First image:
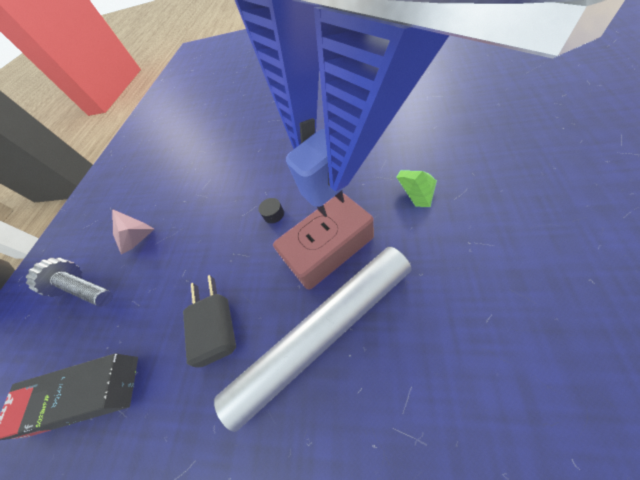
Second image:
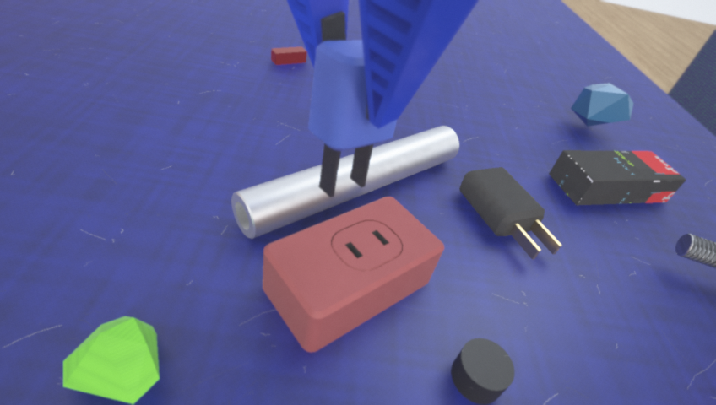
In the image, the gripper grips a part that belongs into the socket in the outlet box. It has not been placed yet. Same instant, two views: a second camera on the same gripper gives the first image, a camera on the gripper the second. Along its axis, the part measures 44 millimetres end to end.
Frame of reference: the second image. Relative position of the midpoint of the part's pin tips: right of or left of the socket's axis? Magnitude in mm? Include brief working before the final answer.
Tip at (342,187), socket at (367,243)
Gap along the axis ≈ 24.6 mm
Pushed straight in, it lands at (332,239)
Its miss has a component of 35.4 px left
Scale that way ≈ 2.74 px/mm
Offset = 35.4 / 2.74 = 12.9 mm
Final answer: 12.9 mm left
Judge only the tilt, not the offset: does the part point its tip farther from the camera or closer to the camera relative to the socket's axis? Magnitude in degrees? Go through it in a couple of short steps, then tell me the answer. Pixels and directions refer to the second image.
Tip at (342,187)
30 mm back along its center line: (357,99)
If it were straight, that would be at (357,105)
The difference has a component of 5.8 px farther from the camera
At about 1.71 px/mm, that's 5.8 / 1.71 = 3.4 mm
Its top leans asin(3.4 / 30) = 7° that way, so its tip points closer to the camera
Final answer: 7° closer
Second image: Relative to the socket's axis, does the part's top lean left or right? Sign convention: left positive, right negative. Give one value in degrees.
1
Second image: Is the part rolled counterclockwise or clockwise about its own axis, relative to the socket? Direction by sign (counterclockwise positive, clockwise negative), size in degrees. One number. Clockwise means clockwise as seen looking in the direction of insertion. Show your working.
Across its tip, its midline runs from (324,193) to (358,182)
Matched to the socket, that would run from (324,193) to (358,182)
So it's rolled about 0°
Final answer: 0
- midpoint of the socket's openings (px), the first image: (317,232)
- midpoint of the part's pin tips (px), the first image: (331,206)
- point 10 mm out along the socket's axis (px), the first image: (314,223)
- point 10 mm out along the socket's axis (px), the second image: (372,224)
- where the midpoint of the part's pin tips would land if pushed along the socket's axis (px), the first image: (337,230)
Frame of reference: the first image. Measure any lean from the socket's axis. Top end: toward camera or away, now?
toward
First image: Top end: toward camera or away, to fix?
away
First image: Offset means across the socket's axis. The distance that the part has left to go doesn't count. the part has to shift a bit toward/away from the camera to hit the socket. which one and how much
away, 3.3 mm
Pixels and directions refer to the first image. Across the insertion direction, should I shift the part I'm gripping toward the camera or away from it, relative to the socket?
I should shift it away from the camera.
